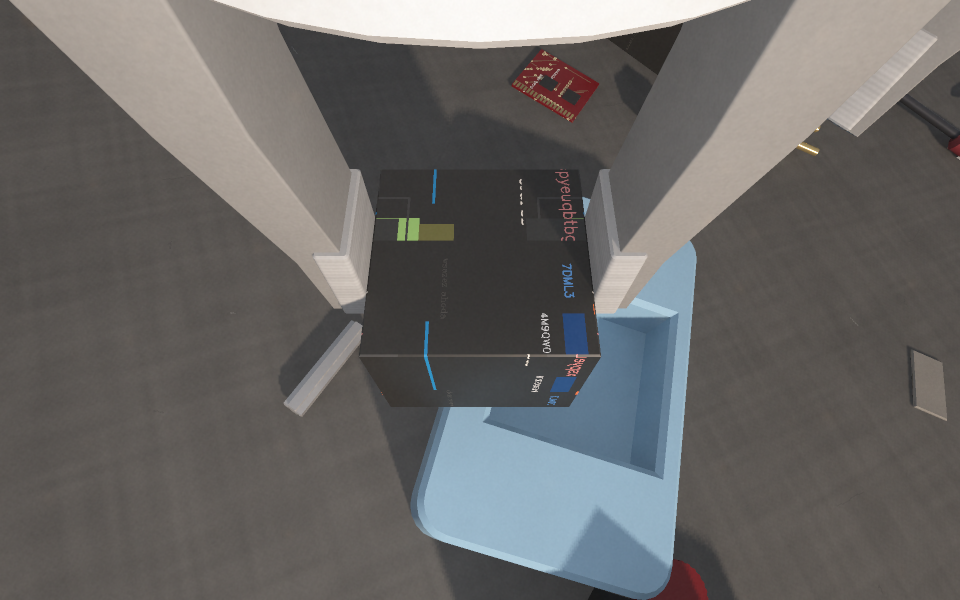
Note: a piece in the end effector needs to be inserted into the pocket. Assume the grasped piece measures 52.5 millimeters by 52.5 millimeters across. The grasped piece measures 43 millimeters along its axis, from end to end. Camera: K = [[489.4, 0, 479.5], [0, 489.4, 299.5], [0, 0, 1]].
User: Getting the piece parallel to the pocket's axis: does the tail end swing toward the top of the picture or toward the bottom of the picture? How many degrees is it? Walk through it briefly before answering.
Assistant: Leading end at [480, 325]
30 mm back along its center line: [480, 280]
If it were straight, that would be at [502, 286]
The difference has a component of 5.2 px toward the top of the picture
At about 3.41 px/mm, that's 5.2 / 3.41 = 1.5 mm
Its tail end leans asin(1.5 / 30) = 3° that way, so its leading end points toward the bottom of the picture
Final answer: down, 3°
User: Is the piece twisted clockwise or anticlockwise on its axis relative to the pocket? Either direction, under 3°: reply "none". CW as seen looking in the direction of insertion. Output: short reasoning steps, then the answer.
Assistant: Across its leading end, its midline runs from [397, 325] to [562, 325]
Matched to the pocket, that would run from [402, 306] to [561, 345]
So it's rolled about 15° anticlockwise
Final answer: anticlockwise
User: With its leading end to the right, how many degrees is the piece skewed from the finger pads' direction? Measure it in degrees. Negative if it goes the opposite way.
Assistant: 0
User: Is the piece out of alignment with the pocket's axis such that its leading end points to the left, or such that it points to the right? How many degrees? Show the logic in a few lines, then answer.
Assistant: Leading end at [480, 325]
30 mm back along its center line: [480, 280]
If it were straight, that would be at [502, 286]
The difference has a component of 21.6 px to the left
At about 3.71 px/mm, that's 21.6 / 3.71 = 5.8 mm
Its tail end leans asin(5.8 / 30) = 11° that way, so its leading end points to the right
Final answer: right, 11°
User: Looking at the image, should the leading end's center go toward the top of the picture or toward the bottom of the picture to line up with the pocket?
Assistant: down
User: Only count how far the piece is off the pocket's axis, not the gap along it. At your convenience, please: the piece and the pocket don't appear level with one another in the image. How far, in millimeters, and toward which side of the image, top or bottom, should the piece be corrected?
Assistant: Toward the bottom, 7.4 mm
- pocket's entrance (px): [589, 362]
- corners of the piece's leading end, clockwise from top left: [403, 255], [556, 255], [568, 407], [391, 407]
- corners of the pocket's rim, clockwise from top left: [528, 266], [673, 315], [658, 471], [489, 417]
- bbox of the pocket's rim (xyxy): [489, 266, 673, 471]
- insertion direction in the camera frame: [-0.19, 0.40, 0.90]
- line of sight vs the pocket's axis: 29°
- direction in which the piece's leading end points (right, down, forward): [0.00, 0.45, 0.89]
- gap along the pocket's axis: 7.9 mm
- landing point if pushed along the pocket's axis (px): [475, 334]
